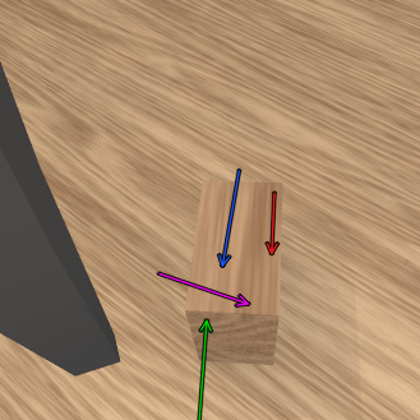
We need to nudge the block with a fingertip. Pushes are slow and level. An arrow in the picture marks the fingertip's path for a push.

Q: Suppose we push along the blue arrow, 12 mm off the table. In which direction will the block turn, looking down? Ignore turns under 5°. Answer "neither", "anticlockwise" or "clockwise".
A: anticlockwise
